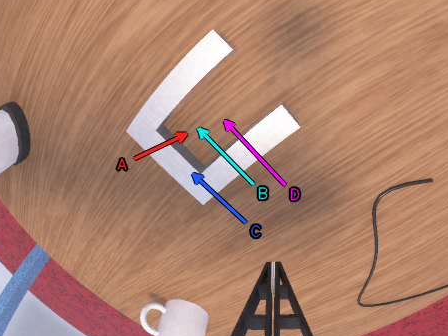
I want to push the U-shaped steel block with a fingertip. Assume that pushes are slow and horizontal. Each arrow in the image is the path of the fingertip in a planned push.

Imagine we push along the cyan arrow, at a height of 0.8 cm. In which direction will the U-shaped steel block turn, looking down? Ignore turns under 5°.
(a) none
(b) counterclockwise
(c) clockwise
a
